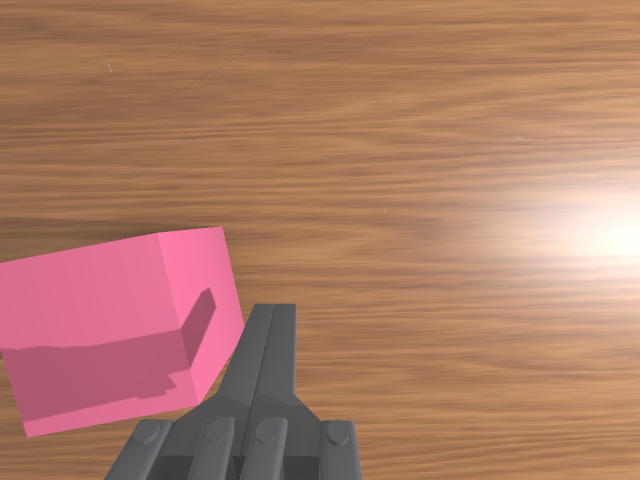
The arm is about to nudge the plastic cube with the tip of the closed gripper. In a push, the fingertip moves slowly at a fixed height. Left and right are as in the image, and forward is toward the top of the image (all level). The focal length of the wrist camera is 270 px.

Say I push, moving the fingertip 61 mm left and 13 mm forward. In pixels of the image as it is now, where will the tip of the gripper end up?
(110, 281)

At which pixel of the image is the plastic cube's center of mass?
(146, 308)

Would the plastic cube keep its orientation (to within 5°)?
No
